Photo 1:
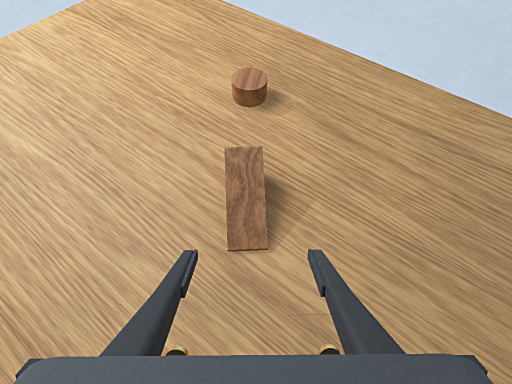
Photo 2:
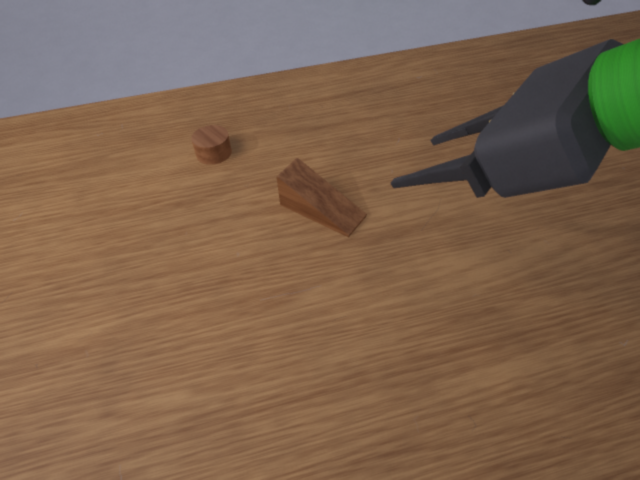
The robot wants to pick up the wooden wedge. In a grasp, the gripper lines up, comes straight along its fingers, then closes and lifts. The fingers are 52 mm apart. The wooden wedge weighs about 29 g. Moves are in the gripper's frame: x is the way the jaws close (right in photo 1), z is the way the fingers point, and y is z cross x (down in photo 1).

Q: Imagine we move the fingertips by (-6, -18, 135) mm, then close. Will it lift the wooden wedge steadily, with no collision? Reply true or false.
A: true
